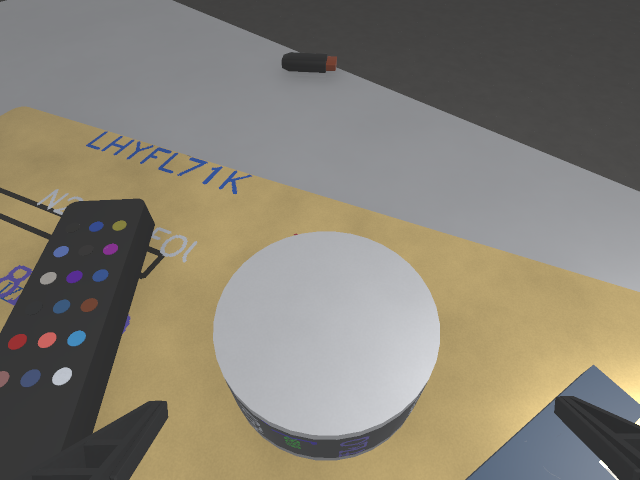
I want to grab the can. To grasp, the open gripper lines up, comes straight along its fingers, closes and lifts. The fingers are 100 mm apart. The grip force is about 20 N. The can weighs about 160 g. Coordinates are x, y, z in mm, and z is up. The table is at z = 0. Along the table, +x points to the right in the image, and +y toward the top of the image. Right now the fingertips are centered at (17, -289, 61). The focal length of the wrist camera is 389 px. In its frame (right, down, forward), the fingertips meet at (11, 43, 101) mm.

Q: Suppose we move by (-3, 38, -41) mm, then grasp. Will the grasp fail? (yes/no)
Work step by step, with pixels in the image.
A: Open fingertips: (214, 343) and (463, 340)
Their height above the table: 20 mm
Way in: clear.
The fingers overlap it by 26 mm from their tips.
Width at the pads: 84 mm
Once gripped, the pads press on it about 5° from head-on.
Weight: about 160 g
Center of mass: (326, 335)
The pads can hold that.
Answer: no

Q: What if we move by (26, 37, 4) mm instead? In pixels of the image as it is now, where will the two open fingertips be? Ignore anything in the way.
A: (277, 281) and (597, 277)

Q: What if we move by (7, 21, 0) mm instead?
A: (210, 333) and (549, 329)

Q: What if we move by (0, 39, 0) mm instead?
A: (198, 284) and (507, 281)

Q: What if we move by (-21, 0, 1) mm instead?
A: (86, 407) and (474, 403)

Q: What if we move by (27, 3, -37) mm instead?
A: (284, 434) and (581, 430)
